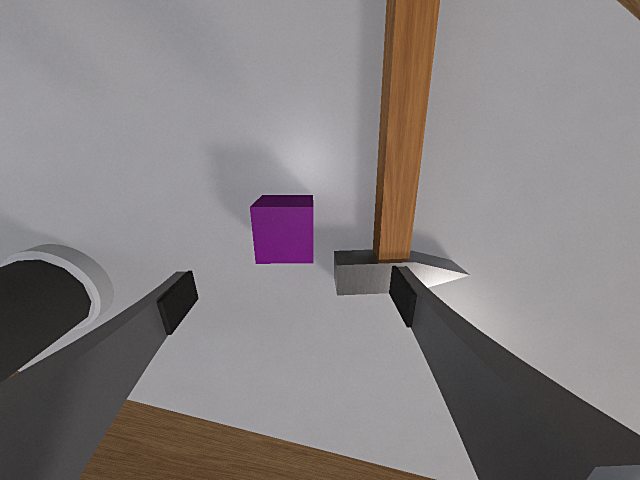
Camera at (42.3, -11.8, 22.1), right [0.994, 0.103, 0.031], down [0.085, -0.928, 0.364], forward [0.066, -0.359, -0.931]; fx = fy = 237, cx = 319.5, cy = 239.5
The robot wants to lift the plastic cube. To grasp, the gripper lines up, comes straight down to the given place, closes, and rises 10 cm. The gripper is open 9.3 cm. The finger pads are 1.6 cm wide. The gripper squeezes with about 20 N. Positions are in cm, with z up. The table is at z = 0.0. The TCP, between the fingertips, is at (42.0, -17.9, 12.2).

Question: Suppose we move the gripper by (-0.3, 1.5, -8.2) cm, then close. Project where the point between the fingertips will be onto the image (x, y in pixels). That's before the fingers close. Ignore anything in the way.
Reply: (299, 209)

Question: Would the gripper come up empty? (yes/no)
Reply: no

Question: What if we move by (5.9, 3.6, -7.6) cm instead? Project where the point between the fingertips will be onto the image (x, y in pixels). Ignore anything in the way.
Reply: (383, 191)

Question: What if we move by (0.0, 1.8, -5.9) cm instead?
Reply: (301, 213)

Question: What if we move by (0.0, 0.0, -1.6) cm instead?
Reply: (296, 266)

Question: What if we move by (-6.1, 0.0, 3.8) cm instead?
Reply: (89, 332)
